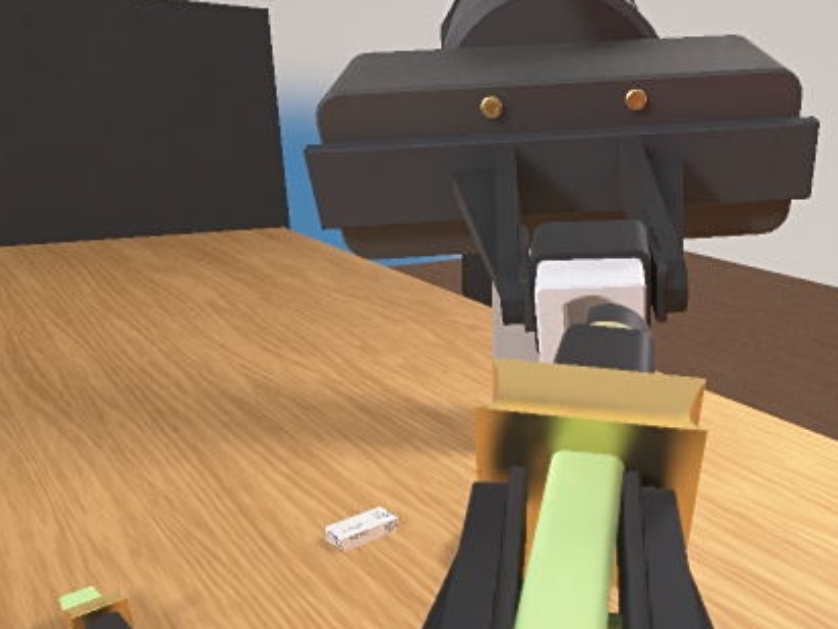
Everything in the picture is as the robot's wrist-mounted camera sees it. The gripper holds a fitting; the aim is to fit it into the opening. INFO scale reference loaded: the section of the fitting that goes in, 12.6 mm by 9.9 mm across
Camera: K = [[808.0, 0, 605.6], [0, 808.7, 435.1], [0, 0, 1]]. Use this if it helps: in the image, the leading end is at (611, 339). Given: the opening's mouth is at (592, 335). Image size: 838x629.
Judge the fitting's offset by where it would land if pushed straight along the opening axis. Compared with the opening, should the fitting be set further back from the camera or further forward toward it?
Further back
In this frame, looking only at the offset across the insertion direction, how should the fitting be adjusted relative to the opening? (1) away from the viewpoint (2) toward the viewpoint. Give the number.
1
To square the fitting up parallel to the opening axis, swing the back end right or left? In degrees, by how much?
right, 6°
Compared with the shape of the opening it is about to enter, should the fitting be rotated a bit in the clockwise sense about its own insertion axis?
No
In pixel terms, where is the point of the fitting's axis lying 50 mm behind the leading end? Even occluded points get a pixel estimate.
(572, 587)
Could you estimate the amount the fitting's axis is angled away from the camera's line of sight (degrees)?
30°
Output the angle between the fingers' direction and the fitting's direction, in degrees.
6°
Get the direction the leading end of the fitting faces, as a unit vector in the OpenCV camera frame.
[0.08, -0.60, 0.80]
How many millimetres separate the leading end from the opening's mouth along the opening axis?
11 mm
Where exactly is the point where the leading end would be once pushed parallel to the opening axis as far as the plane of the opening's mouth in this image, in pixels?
(609, 307)
